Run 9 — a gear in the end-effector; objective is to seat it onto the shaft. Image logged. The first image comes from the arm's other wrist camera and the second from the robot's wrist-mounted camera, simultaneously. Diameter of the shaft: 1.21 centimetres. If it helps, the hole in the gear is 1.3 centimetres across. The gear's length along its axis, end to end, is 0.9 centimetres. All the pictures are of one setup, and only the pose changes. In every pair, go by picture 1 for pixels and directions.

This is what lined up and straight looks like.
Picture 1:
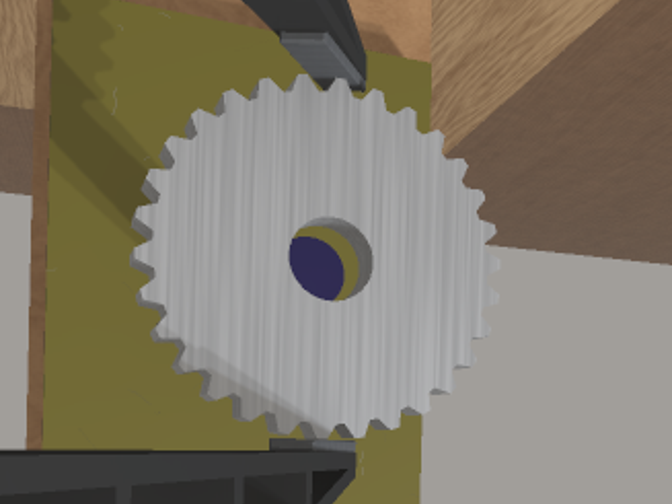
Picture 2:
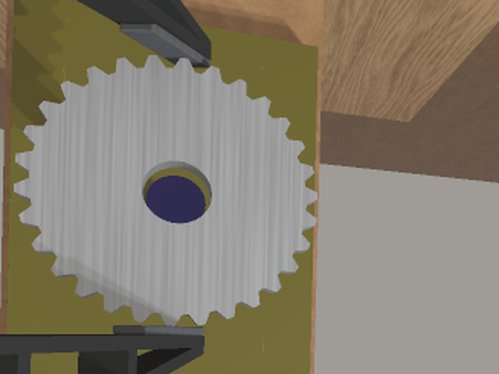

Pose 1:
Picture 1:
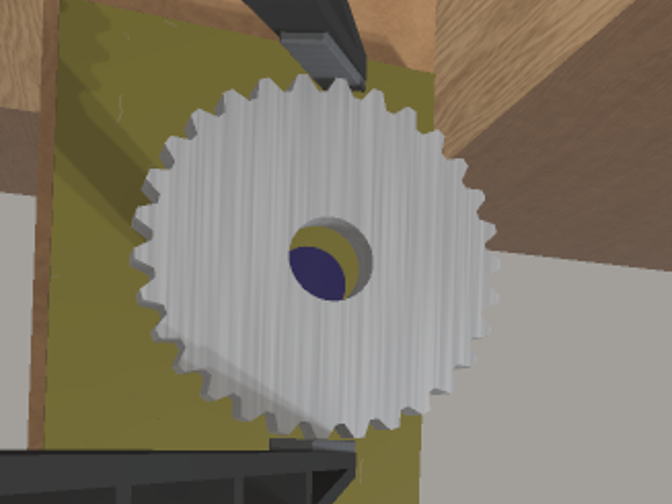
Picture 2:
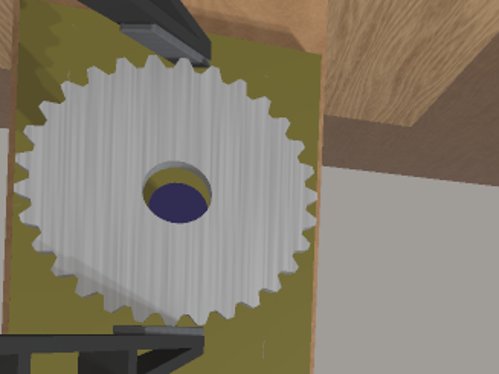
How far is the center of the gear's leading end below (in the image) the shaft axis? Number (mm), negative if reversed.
-1
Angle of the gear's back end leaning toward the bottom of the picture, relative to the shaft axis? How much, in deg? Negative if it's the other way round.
0
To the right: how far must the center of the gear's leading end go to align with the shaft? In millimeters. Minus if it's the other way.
1
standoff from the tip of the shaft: 9 mm
